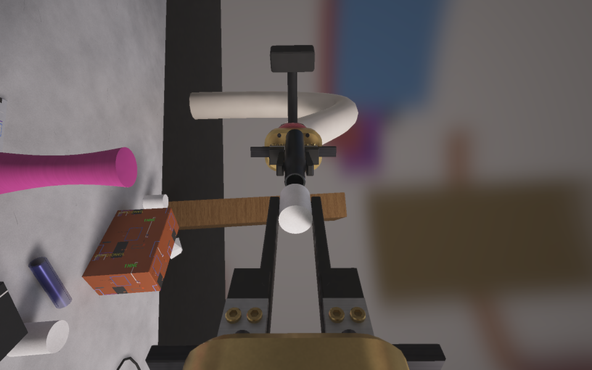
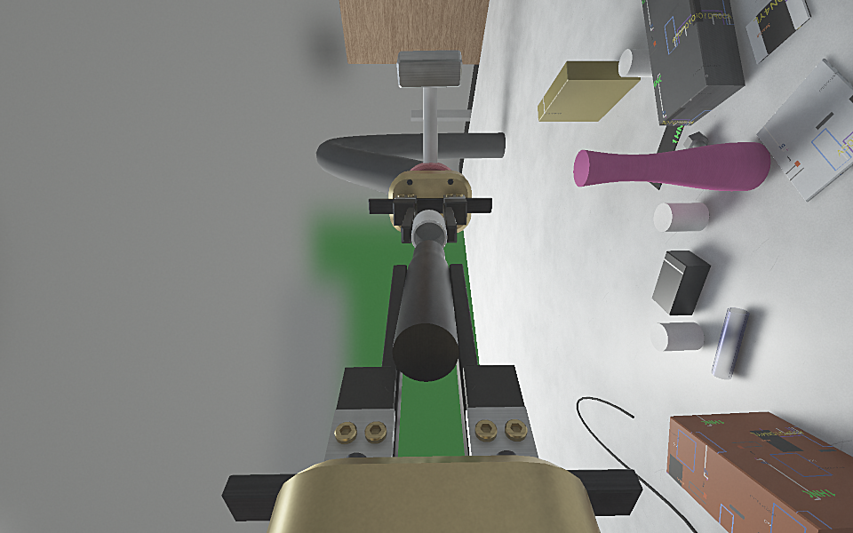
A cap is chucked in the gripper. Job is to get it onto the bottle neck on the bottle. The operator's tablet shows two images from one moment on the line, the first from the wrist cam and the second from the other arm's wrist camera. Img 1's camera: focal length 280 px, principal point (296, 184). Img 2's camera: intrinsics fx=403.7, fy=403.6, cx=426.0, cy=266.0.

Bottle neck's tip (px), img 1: (294, 182)
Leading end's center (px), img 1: (295, 196)
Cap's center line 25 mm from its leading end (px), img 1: (295, 217)
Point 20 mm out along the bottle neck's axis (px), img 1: (294, 195)
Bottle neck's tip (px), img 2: (429, 255)
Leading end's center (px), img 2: (429, 237)
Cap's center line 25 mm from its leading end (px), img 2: (429, 226)
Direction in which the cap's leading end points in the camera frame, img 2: [0.00, 0.35, -0.94]
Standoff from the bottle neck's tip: 25 mm
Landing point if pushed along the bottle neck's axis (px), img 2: (428, 250)
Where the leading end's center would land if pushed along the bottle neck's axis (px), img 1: (294, 179)
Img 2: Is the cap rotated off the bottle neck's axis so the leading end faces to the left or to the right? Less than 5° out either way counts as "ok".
ok
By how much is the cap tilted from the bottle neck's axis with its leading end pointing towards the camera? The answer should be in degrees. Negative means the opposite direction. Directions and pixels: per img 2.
-2
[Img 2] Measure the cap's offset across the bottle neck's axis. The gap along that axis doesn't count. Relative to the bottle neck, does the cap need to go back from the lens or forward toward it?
Back from the lens, 3 mm.
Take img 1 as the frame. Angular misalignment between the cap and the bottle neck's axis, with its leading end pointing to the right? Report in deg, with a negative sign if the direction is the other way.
-1
